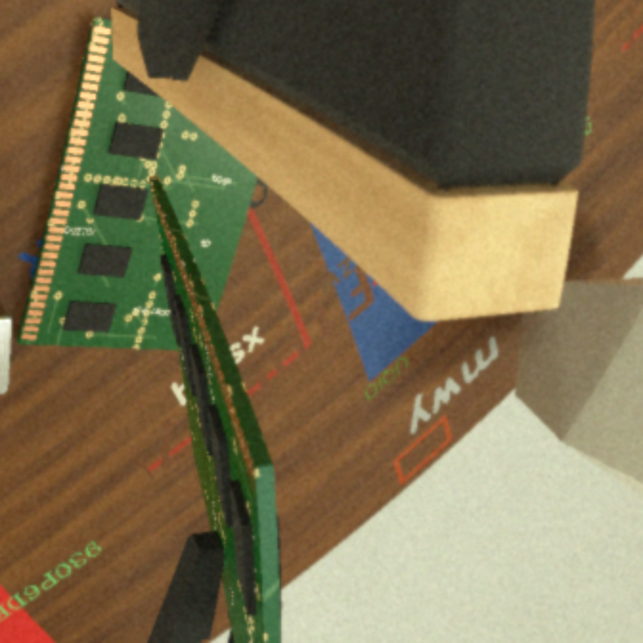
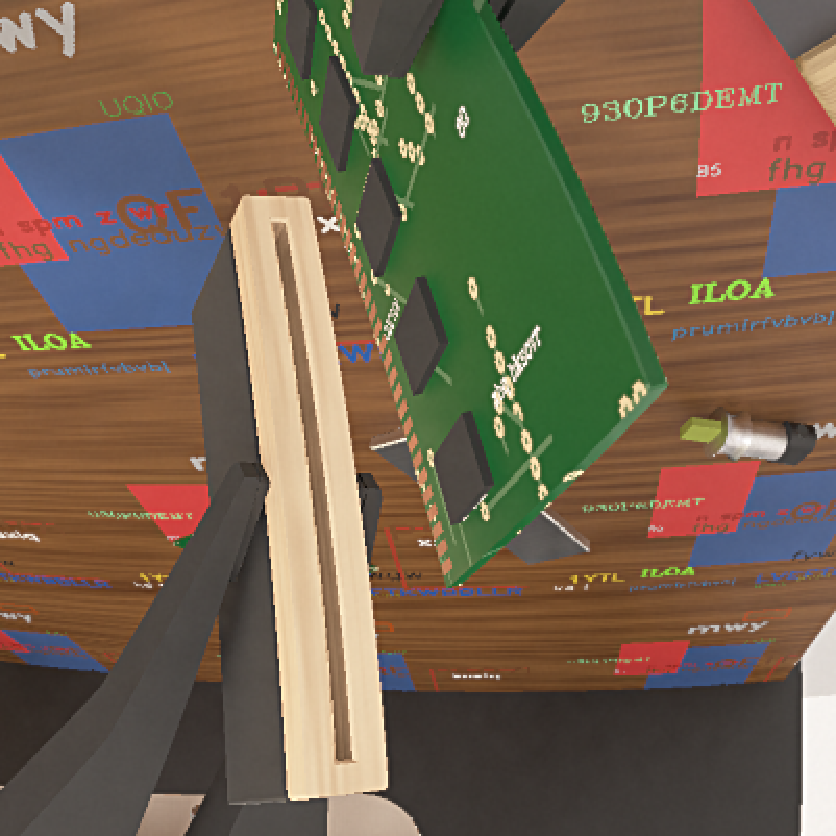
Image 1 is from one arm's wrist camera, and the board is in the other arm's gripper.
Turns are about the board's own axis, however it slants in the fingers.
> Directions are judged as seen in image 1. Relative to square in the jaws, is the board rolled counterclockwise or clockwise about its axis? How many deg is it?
clockwise, 7°

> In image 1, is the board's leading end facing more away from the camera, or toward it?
toward
